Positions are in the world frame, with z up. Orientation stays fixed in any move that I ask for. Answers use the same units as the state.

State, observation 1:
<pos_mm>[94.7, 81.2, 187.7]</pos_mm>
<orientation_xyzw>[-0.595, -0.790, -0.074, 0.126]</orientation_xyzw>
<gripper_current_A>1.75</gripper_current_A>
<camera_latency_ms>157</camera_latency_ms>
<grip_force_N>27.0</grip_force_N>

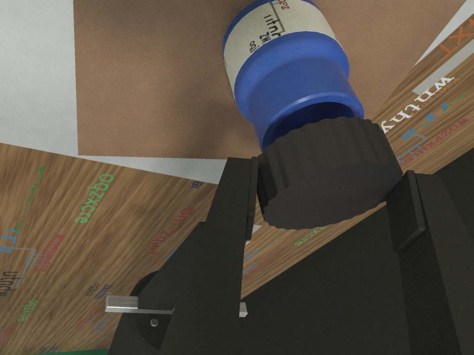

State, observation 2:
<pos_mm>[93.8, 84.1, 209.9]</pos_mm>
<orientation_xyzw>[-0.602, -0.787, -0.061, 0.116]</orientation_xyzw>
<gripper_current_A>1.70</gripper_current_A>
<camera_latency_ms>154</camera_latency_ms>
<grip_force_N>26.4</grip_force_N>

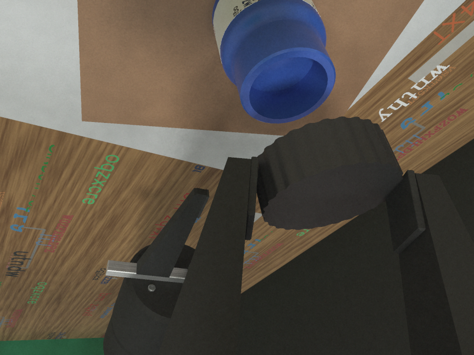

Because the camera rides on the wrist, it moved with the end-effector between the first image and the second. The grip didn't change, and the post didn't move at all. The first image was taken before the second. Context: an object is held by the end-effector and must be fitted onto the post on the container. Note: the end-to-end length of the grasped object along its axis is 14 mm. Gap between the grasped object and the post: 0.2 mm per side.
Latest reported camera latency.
154 ms

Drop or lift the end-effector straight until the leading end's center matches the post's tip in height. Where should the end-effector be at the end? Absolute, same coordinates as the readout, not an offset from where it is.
[93.8, 84.1, 176.5]
